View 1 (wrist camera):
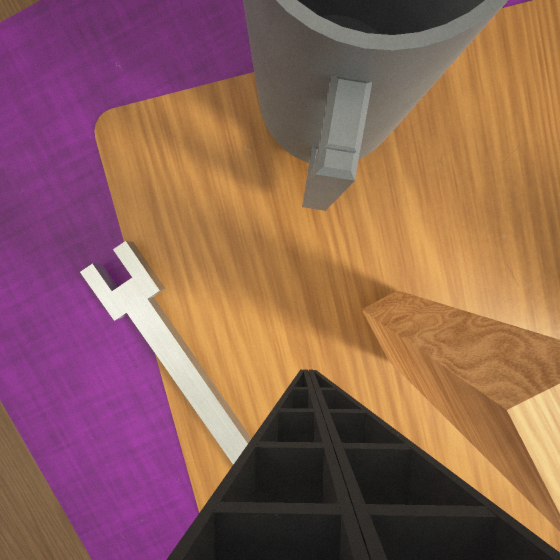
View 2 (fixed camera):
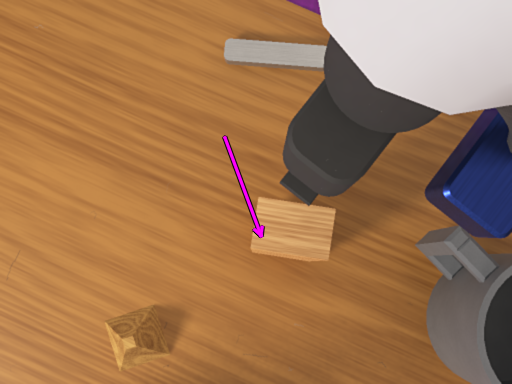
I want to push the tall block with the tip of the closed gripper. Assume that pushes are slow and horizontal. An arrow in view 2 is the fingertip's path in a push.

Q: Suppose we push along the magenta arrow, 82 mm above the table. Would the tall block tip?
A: Yes
